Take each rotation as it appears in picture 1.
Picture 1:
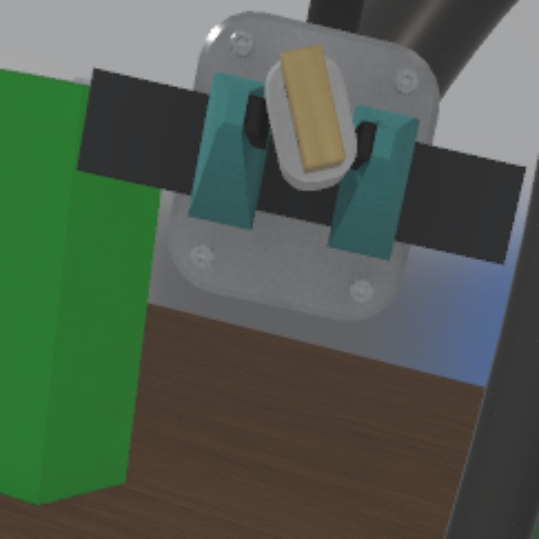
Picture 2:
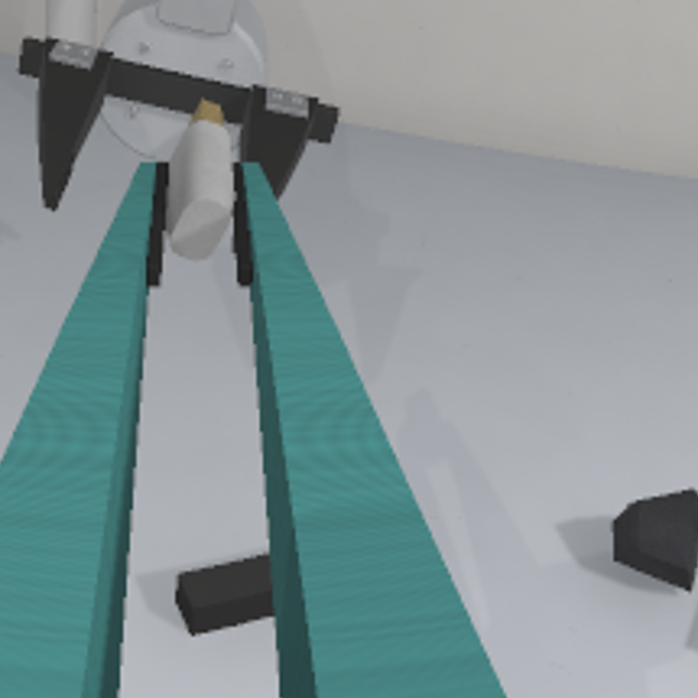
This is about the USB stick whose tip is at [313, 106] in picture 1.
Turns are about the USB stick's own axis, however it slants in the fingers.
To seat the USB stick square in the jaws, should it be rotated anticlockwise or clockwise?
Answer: clockwise
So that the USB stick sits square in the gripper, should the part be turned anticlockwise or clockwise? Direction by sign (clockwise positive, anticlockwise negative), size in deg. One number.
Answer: 25
